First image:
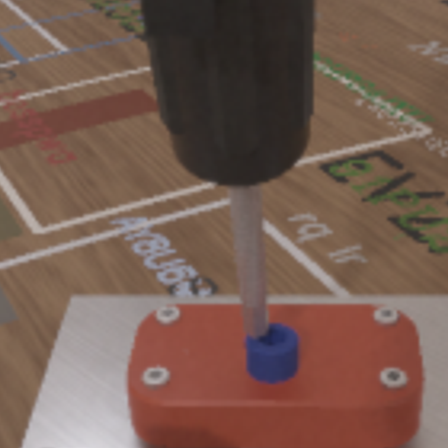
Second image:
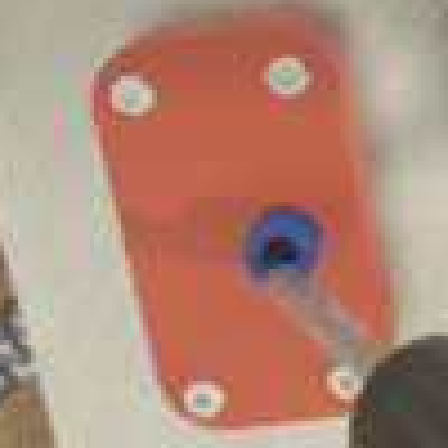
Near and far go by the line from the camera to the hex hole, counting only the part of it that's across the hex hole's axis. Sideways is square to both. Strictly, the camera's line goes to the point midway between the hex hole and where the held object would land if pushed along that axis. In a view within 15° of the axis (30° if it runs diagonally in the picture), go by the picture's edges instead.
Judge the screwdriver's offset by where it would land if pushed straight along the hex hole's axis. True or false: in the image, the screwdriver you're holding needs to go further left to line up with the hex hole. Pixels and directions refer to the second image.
True
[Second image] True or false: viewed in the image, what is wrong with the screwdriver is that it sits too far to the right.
True
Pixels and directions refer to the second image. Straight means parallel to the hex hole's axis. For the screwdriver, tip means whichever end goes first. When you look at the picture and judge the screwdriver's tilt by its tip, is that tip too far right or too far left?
The tip is too far left.
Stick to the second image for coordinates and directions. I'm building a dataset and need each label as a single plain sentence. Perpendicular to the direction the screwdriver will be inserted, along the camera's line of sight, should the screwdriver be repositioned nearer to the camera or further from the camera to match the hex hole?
It should be repositioned nearer to the camera.
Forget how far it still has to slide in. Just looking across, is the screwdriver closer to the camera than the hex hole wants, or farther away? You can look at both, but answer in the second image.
farther away
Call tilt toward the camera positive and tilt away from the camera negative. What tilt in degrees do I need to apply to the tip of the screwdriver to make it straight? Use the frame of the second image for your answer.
+14.8°
